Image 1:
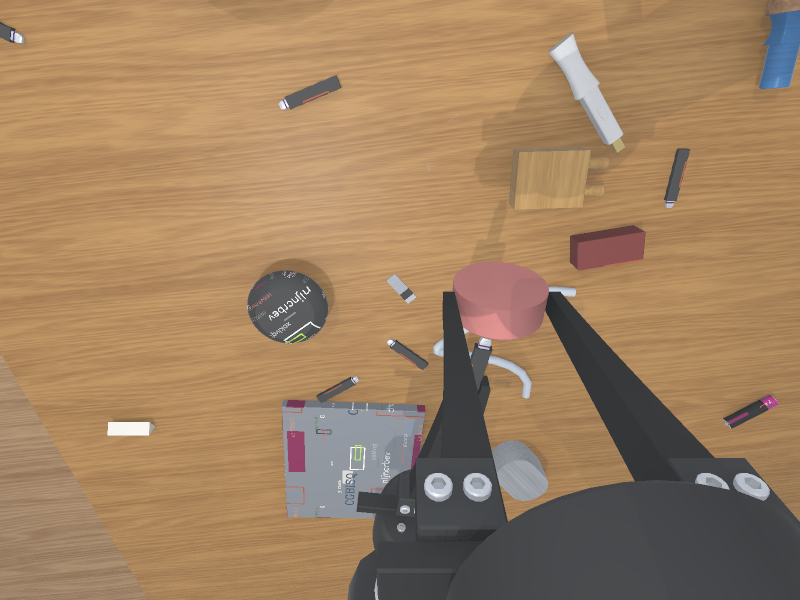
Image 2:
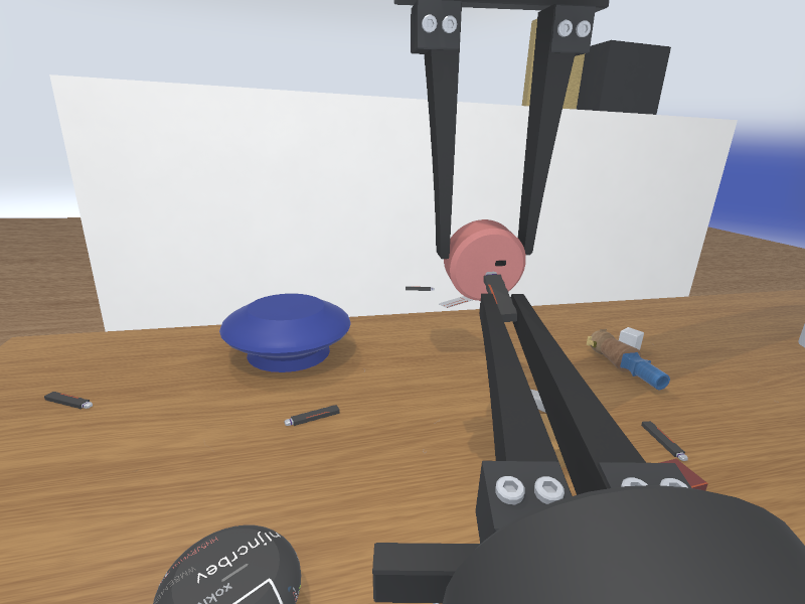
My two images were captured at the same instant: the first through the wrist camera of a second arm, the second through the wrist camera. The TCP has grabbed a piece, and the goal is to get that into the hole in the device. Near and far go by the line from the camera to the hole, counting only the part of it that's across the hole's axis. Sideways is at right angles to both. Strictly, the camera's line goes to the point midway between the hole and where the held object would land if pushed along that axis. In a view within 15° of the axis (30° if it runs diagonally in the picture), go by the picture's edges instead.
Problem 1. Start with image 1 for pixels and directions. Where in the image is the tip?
(486, 337)
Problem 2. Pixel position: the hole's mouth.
(509, 318)
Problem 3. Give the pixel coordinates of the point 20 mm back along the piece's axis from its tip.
(475, 370)
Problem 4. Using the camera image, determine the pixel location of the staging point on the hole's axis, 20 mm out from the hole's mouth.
(503, 354)
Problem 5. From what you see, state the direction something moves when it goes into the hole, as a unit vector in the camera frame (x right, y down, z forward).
[0.00, -0.84, -0.54]
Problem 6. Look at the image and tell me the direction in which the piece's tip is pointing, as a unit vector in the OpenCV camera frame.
[0.16, -0.83, -0.54]
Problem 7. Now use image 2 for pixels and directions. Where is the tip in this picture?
(490, 273)
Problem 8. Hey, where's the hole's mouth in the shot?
(500, 263)
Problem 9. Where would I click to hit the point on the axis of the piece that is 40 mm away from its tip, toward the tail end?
(507, 317)
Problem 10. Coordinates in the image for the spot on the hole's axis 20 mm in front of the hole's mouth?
(515, 280)
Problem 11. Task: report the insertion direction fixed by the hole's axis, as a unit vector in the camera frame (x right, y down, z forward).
[-0.15, -0.46, 0.87]
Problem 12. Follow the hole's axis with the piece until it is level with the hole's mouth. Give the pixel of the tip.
(483, 264)
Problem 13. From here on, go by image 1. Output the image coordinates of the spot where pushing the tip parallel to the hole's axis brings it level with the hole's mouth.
(489, 318)
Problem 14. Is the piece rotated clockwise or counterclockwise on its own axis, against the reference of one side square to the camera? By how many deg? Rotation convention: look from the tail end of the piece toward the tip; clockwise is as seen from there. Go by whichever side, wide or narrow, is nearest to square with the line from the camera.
Hard to tell from this view: probably between 42.0° clockwise and 8.0° clockwise. I'd look again from closer, or from another side.
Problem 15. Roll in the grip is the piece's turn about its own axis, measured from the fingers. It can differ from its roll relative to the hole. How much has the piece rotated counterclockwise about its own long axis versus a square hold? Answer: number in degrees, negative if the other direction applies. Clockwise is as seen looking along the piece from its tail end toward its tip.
+5.9
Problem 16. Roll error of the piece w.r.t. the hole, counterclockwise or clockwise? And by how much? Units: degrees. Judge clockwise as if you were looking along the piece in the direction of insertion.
counterclockwise, 6.0°
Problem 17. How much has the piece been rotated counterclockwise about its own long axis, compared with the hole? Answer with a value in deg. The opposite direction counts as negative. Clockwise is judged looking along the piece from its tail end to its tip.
+6.0
